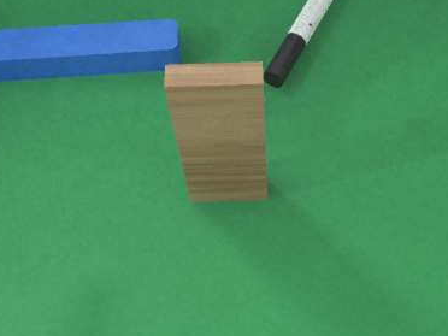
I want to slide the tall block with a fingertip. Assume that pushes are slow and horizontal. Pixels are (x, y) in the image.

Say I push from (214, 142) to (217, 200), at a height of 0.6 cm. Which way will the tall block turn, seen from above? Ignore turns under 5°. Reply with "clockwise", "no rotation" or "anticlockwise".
anticlockwise
